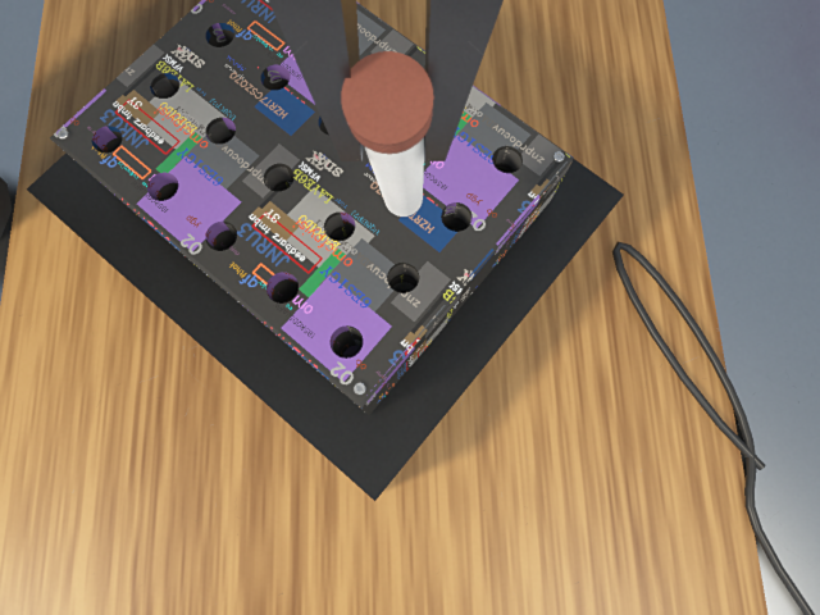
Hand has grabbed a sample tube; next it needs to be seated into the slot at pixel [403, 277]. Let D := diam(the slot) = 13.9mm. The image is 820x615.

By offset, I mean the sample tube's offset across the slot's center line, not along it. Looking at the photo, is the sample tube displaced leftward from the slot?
No

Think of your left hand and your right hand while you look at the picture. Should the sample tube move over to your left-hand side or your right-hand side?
It should move over to the left-hand side.

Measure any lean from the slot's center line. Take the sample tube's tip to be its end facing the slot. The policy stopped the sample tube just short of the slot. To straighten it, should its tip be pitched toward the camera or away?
Its tip should be pitched toward the camera.

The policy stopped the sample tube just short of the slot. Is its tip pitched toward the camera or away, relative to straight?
Its tip is pitched away from the camera.

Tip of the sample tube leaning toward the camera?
No

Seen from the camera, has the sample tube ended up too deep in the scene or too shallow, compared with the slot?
Too deep

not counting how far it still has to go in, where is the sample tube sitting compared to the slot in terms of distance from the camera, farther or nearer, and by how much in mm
farther, 13.4 mm

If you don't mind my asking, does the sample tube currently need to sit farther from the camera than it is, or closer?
closer
